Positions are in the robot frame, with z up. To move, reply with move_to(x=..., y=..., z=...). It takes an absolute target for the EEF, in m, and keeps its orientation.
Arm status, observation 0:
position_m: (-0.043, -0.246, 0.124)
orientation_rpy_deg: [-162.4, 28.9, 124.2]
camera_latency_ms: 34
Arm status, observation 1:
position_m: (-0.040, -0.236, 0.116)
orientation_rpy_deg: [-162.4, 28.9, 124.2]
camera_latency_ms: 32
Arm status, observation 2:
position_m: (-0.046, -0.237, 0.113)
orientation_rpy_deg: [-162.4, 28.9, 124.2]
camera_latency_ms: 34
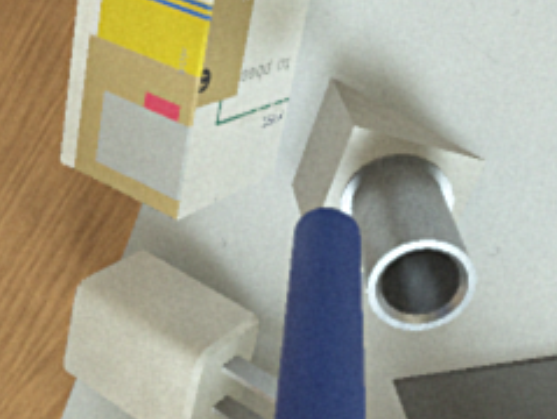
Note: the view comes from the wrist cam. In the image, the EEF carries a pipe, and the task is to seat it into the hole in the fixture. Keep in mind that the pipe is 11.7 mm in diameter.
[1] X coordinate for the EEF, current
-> -0.046
